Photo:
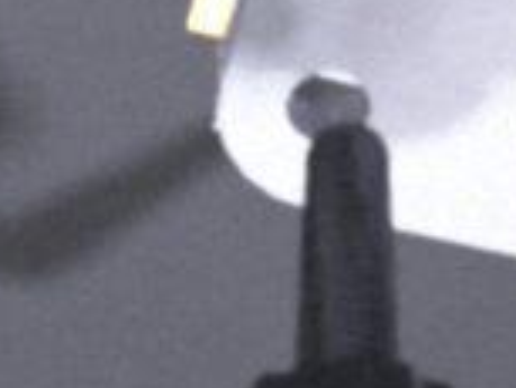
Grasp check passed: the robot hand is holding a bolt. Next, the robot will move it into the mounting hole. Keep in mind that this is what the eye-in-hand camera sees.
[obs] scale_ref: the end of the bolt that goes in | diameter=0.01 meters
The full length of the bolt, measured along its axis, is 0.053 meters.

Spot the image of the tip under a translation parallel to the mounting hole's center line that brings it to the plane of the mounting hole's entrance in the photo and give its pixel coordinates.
[344, 100]

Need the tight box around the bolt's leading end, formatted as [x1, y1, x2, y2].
[305, 120, 389, 190]

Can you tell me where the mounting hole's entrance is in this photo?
[327, 108]

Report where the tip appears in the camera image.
[347, 155]

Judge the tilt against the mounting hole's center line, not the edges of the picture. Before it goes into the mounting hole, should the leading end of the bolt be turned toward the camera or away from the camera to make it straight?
toward

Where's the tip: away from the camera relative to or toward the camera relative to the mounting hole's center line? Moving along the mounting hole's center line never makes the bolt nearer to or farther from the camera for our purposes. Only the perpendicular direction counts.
toward

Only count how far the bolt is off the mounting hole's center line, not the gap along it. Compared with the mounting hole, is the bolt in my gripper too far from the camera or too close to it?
It's too close to the camera.

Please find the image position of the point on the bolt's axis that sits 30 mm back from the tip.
[347, 332]

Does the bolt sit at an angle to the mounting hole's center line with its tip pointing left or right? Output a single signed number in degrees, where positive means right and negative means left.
2

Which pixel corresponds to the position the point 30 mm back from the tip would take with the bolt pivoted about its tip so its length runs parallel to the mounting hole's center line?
[357, 342]

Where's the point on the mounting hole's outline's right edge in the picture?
[370, 107]
